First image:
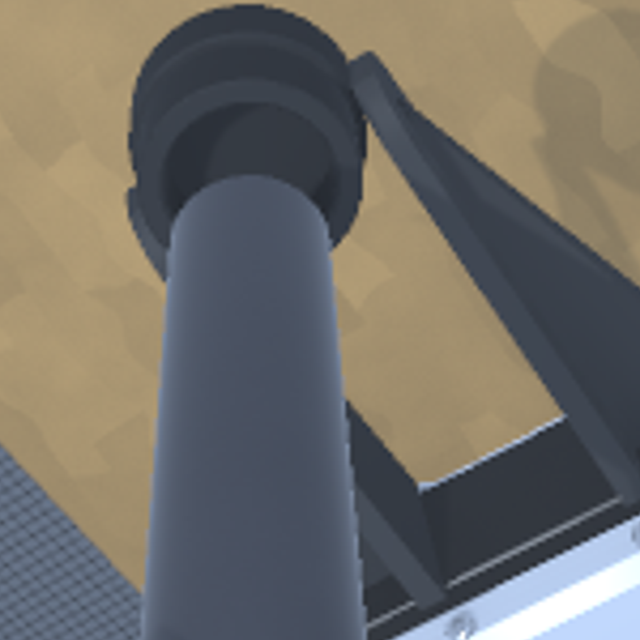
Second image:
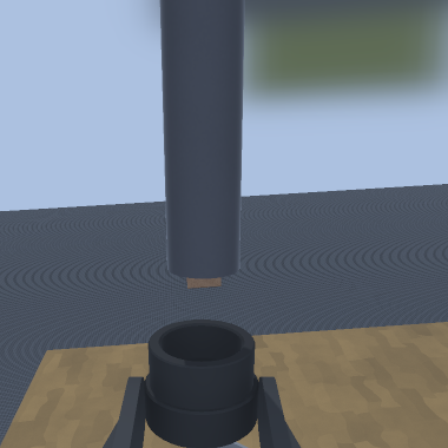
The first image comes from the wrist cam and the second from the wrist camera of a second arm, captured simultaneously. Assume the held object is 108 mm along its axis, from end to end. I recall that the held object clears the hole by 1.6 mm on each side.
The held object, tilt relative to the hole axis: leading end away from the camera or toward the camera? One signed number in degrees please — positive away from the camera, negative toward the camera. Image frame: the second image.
-1
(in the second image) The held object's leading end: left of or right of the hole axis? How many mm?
right, 0.5 mm
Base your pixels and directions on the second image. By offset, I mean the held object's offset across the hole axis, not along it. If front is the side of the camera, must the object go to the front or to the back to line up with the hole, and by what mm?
To the front, 1.7 mm.
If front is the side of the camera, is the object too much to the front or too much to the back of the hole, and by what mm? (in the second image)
Too much to the back, 1.7 mm.
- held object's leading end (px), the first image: [250, 248]
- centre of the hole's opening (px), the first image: [250, 185]
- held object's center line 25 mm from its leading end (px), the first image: [251, 351]
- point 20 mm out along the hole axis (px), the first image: [254, 257]
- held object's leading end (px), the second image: [203, 267]
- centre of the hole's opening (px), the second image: [201, 340]
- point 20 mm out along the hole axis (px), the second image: [201, 272]
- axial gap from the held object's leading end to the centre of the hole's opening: 20.8 mm
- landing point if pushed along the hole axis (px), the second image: [203, 338]
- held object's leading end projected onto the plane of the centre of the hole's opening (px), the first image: [247, 173]
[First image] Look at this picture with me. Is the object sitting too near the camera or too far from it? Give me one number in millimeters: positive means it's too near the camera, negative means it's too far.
+1.7 mm
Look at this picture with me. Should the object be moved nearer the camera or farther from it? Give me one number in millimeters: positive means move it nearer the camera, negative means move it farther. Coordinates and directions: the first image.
-1.7 mm
